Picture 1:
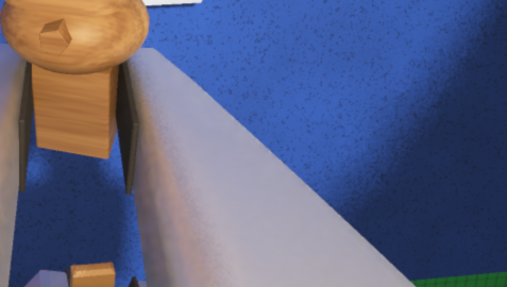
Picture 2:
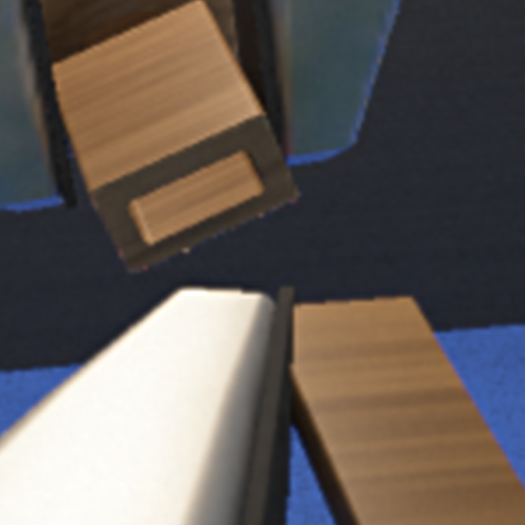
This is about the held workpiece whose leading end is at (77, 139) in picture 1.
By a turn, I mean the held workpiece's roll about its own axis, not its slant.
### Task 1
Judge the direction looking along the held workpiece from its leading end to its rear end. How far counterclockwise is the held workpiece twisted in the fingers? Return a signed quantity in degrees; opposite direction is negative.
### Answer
15.4
